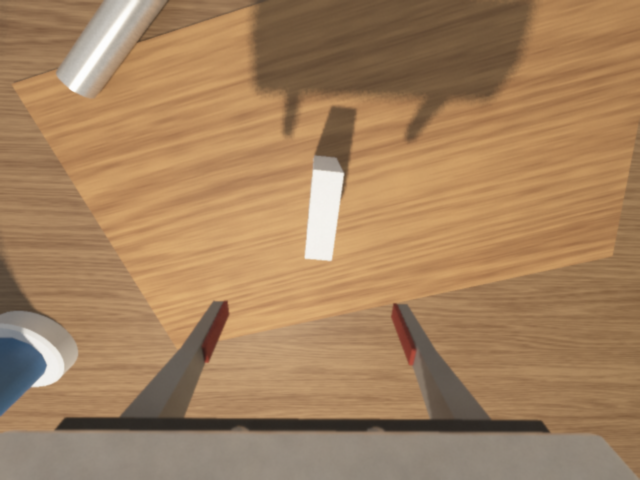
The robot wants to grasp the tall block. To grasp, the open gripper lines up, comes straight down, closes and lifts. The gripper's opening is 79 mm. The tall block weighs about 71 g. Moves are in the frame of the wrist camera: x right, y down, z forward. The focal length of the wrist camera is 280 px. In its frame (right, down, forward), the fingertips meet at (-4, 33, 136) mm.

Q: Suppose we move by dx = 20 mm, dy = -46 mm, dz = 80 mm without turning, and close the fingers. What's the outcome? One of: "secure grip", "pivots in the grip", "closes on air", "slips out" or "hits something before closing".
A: secure grip
